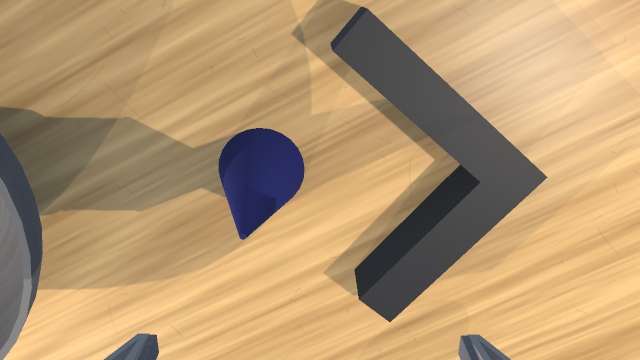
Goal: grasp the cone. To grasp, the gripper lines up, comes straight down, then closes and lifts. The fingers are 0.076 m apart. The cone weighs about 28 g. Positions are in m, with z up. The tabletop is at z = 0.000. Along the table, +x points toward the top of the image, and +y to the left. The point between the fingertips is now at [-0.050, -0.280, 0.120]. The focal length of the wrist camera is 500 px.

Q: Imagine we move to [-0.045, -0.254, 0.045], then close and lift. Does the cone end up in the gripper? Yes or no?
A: Yes

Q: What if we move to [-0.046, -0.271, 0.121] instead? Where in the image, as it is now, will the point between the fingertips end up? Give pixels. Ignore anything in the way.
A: [270, 331]

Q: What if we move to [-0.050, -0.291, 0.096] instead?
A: [344, 288]

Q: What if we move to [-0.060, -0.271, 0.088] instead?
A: [279, 301]

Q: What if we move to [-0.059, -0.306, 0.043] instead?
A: [375, 234]

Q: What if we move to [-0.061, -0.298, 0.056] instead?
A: [357, 254]

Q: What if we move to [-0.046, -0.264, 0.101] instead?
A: [252, 288]
